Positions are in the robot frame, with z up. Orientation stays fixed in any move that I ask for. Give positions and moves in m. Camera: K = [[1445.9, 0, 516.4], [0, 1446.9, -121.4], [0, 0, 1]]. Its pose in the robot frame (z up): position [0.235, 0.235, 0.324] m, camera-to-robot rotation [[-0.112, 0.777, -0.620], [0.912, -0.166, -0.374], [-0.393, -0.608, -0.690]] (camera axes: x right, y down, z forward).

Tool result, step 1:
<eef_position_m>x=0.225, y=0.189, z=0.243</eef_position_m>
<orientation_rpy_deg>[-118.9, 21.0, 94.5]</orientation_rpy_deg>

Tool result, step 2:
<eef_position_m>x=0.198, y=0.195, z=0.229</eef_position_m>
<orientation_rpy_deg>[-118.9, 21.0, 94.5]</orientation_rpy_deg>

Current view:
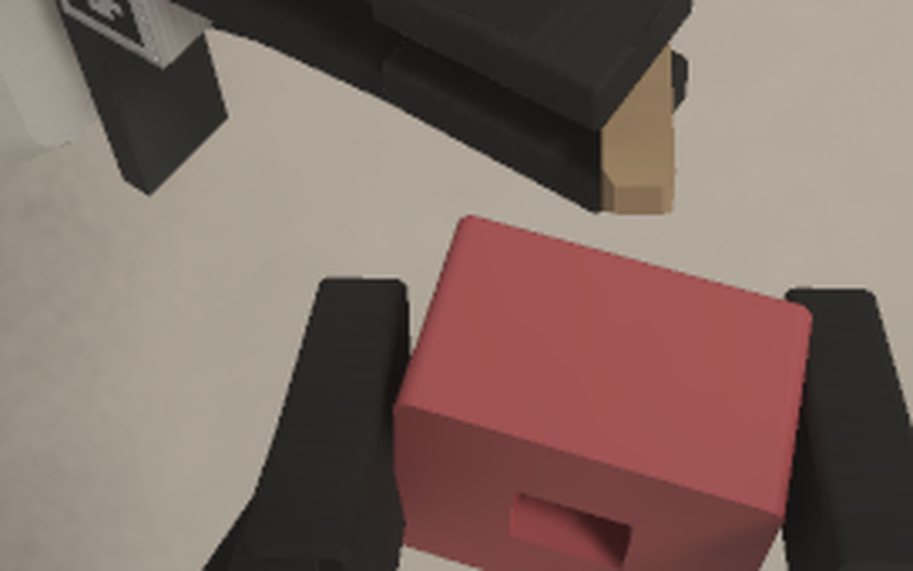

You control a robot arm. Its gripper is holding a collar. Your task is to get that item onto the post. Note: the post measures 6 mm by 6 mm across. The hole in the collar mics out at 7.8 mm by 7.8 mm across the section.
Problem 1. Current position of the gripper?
x=0.198, y=0.195, z=0.229
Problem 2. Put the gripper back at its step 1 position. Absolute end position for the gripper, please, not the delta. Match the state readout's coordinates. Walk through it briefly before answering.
Now at x=0.198, y=0.195, z=0.229
Move by x=0.027, y=-0.006, z=0.014
x: 0.198 + 0.027 = 0.225
y: 0.195 - 0.006 = 0.189
z: 0.229 + 0.014 = 0.243
So: x=0.225, y=0.189, z=0.243
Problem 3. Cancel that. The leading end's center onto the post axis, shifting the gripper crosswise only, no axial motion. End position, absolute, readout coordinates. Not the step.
x=0.199, y=0.194, z=0.220
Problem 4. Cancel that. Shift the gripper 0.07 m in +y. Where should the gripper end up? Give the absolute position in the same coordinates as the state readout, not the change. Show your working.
Now at x=0.198, y=0.195, z=0.229
Move by x=0.000, y=0.070, z=0.000
x: 0.198 + 0.000 = 0.198
y: 0.195 + 0.070 = 0.265
z: 0.229 + 0.000 = 0.229
So: x=0.198, y=0.265, z=0.229
